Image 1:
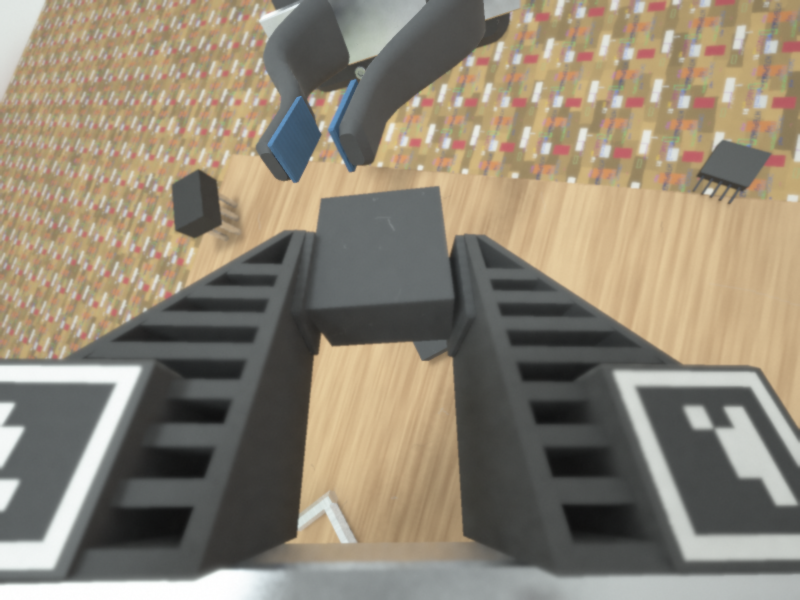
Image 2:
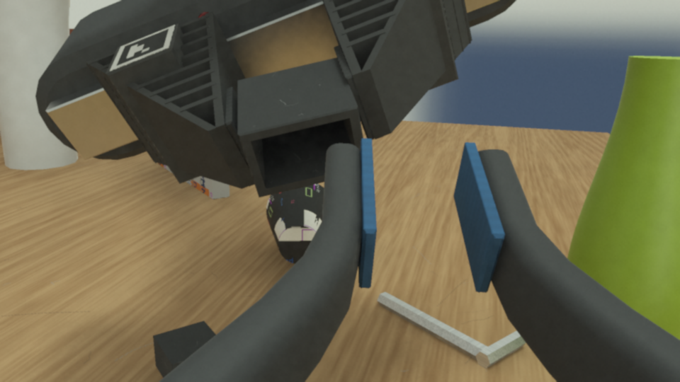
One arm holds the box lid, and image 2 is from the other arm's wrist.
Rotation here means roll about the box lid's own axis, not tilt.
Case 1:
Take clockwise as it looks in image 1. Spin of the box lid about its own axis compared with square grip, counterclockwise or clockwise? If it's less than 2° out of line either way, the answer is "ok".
Counterclockwise
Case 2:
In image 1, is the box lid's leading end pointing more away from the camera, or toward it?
Away
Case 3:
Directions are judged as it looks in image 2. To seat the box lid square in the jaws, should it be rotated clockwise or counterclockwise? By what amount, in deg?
9° counterclockwise
